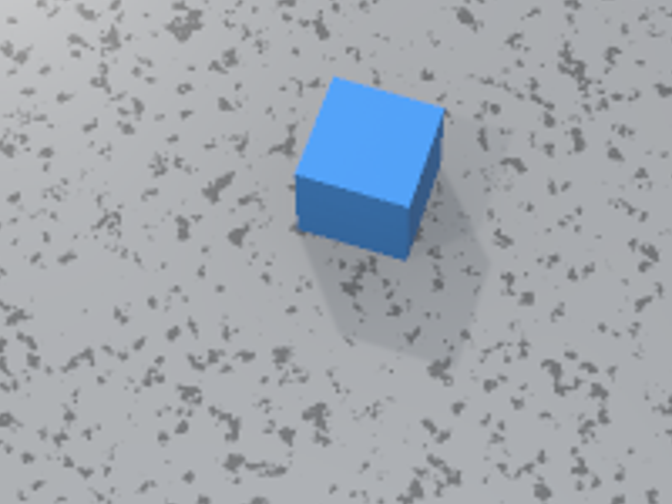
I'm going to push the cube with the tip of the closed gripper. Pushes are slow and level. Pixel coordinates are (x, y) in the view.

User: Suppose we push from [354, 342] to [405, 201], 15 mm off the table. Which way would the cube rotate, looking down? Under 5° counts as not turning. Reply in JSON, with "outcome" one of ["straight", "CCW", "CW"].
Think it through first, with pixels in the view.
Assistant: In the view, it goes mostly up.
The center of mass is at [370, 169]. Projected to the push's height, it's at [370, 160].
The push's line passes right of the center of mass.
Pushing up, right of the center of mass, turns it counterclockwise.
Answer: {"outcome": "CCW"}
